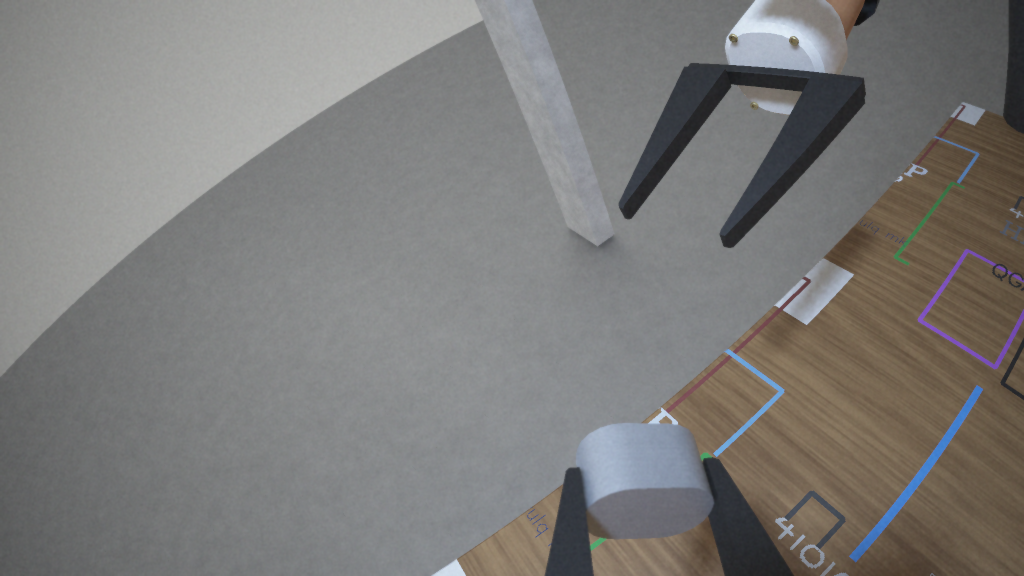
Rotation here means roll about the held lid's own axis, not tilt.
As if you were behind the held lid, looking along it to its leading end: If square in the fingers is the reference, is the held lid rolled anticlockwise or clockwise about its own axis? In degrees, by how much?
Clockwise, 6 degrees
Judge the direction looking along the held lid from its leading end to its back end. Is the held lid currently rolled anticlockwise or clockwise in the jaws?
Anticlockwise
